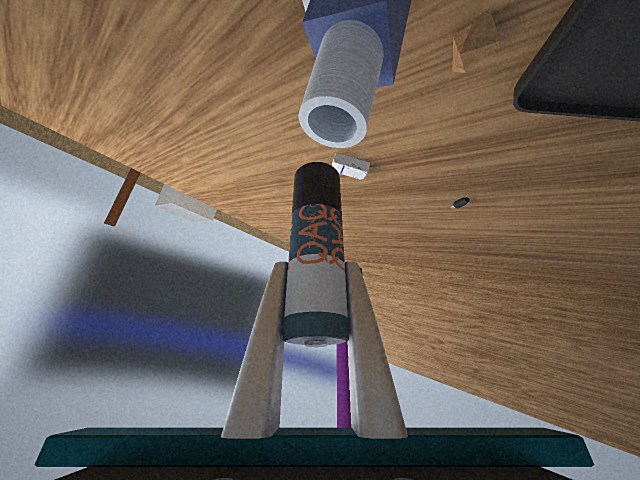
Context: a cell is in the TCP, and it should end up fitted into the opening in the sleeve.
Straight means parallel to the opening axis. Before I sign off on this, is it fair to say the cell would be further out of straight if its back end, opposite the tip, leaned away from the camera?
No
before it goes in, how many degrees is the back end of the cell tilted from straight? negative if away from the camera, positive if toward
+17.7°
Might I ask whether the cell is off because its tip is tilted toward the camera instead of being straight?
No
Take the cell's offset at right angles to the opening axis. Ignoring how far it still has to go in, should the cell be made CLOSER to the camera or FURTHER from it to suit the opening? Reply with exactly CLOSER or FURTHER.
CLOSER
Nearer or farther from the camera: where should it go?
nearer
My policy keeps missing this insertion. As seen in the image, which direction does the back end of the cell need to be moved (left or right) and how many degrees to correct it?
Left, 11.0 degrees
